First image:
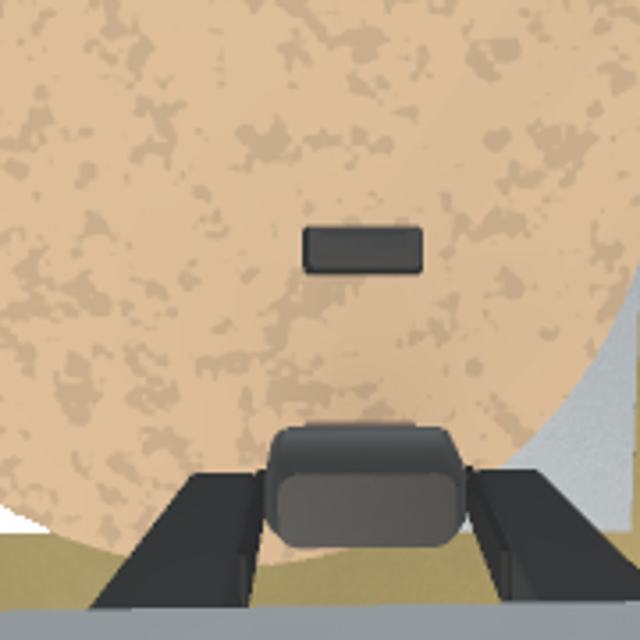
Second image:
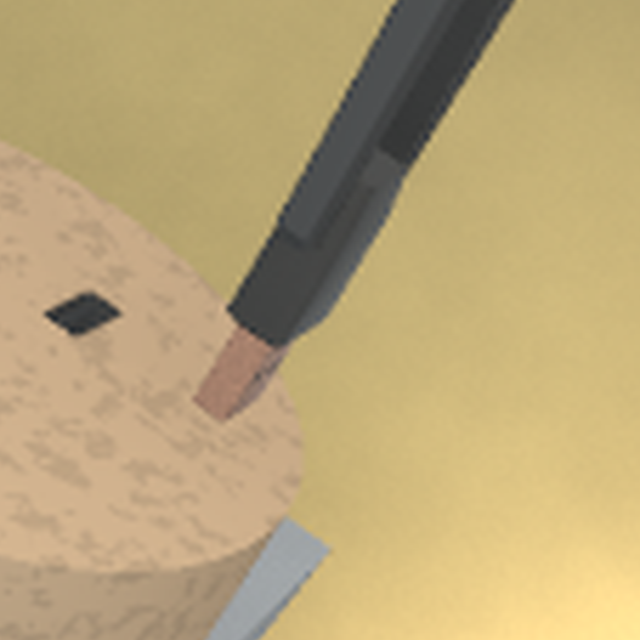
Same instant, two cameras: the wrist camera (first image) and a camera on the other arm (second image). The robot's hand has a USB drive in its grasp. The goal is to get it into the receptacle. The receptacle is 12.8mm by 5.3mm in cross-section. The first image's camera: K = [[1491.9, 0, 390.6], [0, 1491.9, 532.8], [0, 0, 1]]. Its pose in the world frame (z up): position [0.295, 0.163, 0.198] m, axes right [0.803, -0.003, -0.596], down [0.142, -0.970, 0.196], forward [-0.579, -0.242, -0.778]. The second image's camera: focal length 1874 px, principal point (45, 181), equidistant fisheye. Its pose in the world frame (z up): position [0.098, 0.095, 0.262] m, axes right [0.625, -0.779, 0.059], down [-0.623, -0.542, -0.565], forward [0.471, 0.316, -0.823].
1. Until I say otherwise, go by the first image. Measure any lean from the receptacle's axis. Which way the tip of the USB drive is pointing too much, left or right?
It points too much to the left.

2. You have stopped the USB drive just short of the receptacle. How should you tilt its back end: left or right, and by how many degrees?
Left, 3°

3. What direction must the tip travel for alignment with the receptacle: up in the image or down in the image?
Up

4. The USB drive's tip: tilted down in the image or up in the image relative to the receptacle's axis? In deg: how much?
0 degrees
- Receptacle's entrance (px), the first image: (362, 251)
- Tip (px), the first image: (360, 441)
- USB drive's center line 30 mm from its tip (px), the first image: (366, 503)
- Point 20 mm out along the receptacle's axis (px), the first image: (356, 263)
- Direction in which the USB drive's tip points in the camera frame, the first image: [-0.04, -0.24, 0.97]
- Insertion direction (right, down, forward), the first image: [0.01, -0.24, 0.97]
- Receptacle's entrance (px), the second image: (83, 313)
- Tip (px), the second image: (225, 400)
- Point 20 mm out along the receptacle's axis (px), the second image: (157, 174)
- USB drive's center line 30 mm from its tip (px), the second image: (354, 185)
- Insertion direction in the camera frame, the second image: [-0.41, 0.82, 0.39]
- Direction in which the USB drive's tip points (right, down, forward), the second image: [-0.44, 0.83, 0.35]
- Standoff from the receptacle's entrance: 2 mm
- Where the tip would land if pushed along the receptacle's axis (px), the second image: (219, 412)
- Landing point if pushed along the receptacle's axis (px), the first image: (360, 438)
